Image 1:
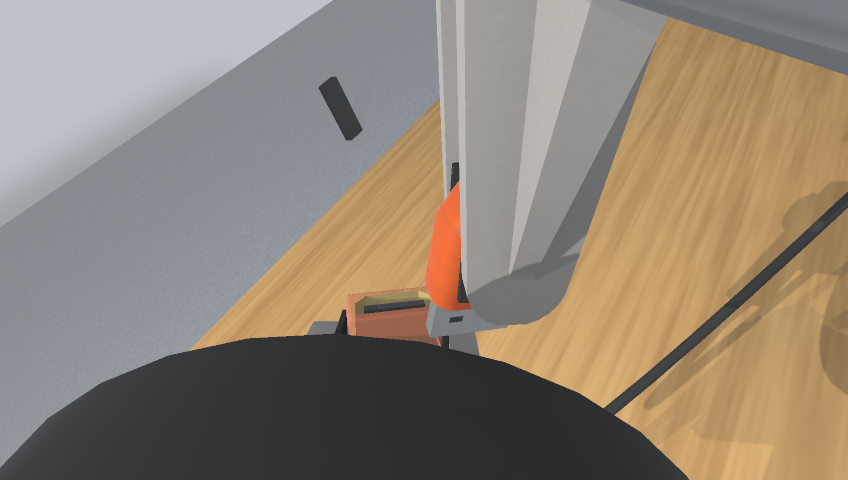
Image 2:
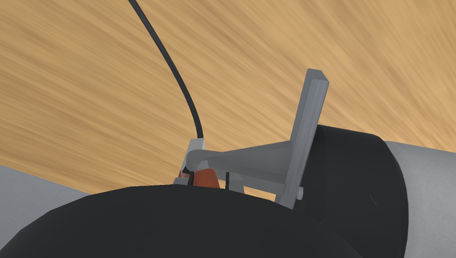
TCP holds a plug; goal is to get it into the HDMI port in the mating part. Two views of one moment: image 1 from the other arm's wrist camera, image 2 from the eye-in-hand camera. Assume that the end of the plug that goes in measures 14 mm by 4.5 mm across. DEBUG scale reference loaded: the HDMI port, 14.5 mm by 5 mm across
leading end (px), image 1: [465, 323]
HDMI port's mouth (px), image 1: [394, 301]
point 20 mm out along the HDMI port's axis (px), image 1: [395, 205]
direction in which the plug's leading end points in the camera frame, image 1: [-0.12, 0.75, 0.65]
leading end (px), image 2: [205, 175]
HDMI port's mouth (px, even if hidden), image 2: [188, 197]
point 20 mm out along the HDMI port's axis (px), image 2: [180, 230]
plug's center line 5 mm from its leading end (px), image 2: [206, 181]
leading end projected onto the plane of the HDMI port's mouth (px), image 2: [205, 174]
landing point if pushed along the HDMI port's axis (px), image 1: [464, 326]
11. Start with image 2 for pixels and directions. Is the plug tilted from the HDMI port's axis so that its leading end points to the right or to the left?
left
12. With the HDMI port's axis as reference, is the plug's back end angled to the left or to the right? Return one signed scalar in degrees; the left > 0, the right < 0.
-9
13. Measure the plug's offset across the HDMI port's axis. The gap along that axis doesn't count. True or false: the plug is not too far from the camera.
True
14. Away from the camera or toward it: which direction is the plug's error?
Toward the camera.
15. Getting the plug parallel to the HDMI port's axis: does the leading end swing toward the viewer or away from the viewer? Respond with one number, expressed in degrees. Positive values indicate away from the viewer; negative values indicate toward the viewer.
-6
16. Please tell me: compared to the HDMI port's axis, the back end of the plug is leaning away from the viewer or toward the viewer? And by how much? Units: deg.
6° toward
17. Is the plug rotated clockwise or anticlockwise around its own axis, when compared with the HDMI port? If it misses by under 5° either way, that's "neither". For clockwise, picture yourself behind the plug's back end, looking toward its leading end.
neither
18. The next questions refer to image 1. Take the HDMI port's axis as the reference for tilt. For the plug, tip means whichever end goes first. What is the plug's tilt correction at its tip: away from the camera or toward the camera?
The tip needs 9° toward the camera.
